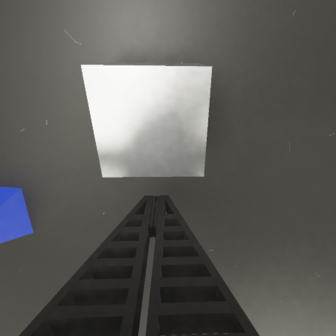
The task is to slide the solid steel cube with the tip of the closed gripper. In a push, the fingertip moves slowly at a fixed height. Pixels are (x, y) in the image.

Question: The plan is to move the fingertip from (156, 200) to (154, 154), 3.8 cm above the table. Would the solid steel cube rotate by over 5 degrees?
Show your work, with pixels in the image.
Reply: In the image, it goes mostly up.
The center of mass is at (155, 114). Projected to the push's height, it's at (153, 120).
The push's line passes through the center of mass.
Pushing up, through the center of mass, slides it with almost no turn.
Answer: No.
